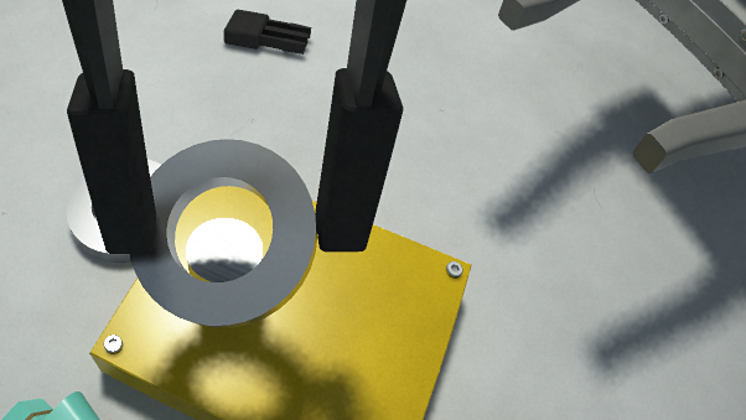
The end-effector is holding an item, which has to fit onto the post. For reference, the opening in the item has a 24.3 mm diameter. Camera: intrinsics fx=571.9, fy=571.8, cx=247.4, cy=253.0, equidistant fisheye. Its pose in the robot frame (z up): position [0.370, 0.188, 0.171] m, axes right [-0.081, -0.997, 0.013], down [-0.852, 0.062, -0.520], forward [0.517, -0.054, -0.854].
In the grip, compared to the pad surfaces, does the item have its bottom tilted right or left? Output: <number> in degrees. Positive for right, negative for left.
11
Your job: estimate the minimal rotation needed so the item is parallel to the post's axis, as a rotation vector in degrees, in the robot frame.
[12, 18, 0]
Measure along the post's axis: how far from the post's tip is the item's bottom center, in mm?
19.5 mm
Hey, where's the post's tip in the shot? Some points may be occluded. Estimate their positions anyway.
[224, 249]
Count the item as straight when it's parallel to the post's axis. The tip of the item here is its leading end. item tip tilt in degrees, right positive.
12
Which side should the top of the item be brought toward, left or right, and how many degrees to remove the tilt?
Right, 12°
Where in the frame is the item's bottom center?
[224, 235]
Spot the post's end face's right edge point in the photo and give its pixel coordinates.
[262, 248]
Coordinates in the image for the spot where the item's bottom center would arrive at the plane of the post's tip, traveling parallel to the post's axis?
[226, 276]
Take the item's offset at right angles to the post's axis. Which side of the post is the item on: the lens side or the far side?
the lens side
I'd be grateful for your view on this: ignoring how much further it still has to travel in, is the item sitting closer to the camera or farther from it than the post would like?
closer
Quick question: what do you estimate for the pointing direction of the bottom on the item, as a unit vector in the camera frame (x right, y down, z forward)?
[0.17, 0.21, 0.96]
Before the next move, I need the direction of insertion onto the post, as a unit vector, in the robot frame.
[0.00, 0.00, -1.00]
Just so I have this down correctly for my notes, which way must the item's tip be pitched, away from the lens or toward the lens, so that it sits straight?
Toward
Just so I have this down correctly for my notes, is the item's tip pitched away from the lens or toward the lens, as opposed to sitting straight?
Away
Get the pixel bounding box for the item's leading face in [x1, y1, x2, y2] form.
[138, 149, 317, 328]
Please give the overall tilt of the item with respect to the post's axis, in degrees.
22
